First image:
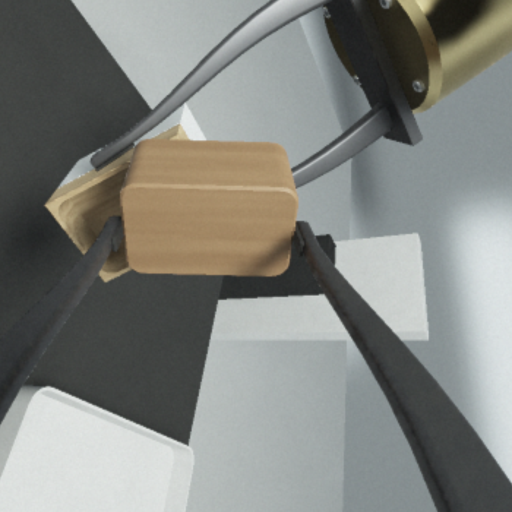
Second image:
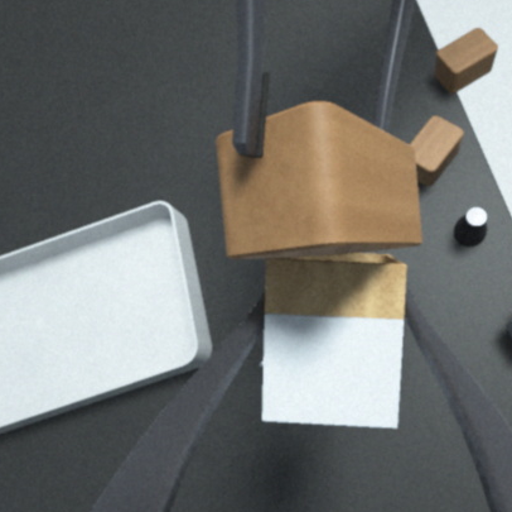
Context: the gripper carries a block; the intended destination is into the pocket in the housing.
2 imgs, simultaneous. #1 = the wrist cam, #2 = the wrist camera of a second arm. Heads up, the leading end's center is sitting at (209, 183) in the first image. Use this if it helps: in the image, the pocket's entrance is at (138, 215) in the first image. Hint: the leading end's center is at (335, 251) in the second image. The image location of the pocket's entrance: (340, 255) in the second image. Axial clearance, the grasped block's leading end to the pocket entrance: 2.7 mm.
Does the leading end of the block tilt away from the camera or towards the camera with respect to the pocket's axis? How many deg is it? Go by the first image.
9 degrees towards

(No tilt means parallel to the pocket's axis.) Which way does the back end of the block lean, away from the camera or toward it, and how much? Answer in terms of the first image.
Away from the camera, 9 degrees.

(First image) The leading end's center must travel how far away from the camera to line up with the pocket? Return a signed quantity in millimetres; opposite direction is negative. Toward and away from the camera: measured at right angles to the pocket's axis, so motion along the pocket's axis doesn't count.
19.4

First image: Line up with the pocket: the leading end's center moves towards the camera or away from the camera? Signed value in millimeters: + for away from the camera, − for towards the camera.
19.4

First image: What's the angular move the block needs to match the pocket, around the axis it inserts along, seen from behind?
30 degrees counterclockwise

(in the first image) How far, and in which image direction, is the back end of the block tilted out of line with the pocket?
2° to the right

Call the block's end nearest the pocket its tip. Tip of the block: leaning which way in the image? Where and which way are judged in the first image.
Left
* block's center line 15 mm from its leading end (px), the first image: (209, 207)
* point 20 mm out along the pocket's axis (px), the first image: (129, 242)
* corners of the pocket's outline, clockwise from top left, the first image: (51, 207), (175, 142), (223, 222), (105, 277)
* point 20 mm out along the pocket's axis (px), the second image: (342, 197)
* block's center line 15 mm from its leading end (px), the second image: (330, 197)
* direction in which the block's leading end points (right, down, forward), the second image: [0.09, 1.00, 0.02]
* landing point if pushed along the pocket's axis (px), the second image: (334, 261)
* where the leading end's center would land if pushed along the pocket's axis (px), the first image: (209, 180)
